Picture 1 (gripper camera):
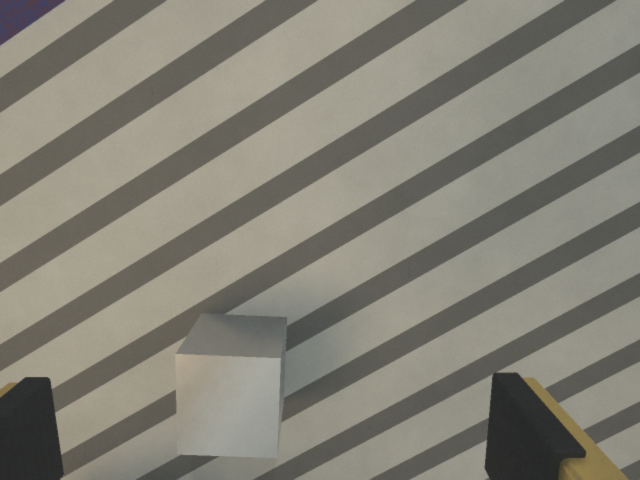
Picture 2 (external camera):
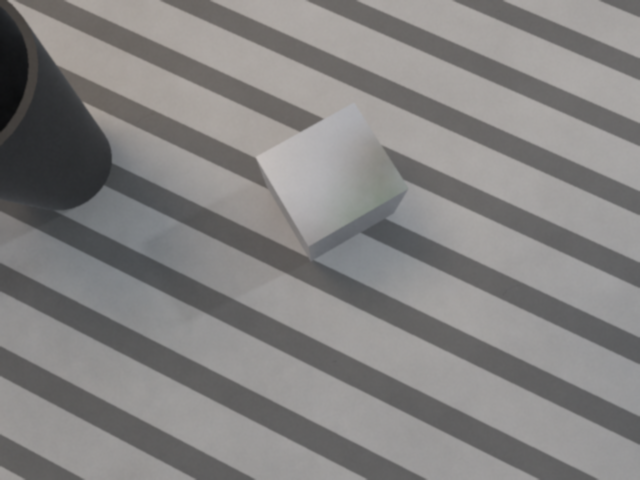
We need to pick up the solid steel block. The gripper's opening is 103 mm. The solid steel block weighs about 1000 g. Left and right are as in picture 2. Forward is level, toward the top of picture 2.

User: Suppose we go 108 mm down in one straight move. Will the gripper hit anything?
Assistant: No
